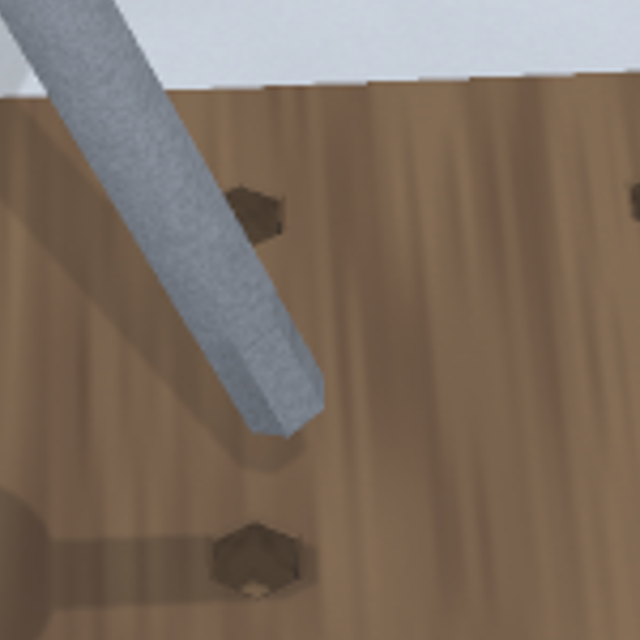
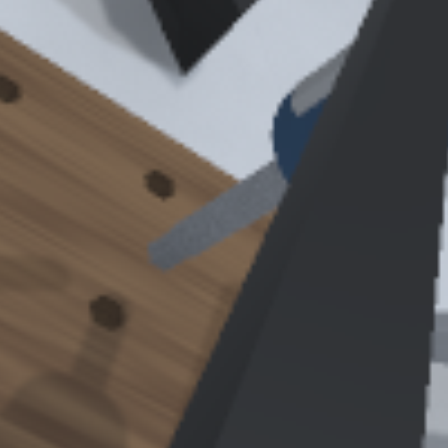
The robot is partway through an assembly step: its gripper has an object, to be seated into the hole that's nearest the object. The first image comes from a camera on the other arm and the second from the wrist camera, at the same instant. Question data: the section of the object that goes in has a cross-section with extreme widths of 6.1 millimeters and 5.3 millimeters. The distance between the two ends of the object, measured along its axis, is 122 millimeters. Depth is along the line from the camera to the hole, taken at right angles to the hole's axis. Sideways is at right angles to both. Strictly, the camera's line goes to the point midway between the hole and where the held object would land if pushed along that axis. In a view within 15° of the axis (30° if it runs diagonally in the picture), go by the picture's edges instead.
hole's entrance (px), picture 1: (255, 555)
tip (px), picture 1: (289, 407)
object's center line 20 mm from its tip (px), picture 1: (169, 201)
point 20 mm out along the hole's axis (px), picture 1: (260, 363)
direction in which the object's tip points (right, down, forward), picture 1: [0.46, 0.50, 0.74]
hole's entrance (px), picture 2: (108, 311)
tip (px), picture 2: (163, 253)
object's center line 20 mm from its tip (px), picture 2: (211, 223)
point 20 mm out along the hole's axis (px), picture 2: (174, 248)
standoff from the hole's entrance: 15.7 mm
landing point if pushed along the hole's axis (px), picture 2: (112, 302)
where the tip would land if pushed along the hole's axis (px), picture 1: (283, 555)
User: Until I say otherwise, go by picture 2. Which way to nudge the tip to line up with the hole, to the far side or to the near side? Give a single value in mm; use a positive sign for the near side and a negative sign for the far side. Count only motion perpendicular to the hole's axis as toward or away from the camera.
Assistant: 1.9
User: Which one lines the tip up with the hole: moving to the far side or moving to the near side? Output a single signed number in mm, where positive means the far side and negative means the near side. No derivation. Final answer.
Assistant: -1.9
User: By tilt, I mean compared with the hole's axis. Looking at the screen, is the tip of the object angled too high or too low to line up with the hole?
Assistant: Too high
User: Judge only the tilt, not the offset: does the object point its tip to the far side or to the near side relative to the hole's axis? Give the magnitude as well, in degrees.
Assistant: 23 deg to the far side
